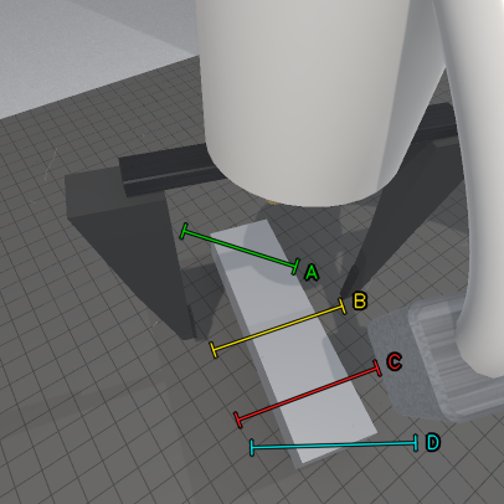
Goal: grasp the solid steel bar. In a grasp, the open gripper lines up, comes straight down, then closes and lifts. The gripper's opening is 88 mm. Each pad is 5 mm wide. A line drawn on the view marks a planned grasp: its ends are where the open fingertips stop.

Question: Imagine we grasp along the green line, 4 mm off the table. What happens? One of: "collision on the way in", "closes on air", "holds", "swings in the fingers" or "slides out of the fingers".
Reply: slides out of the fingers
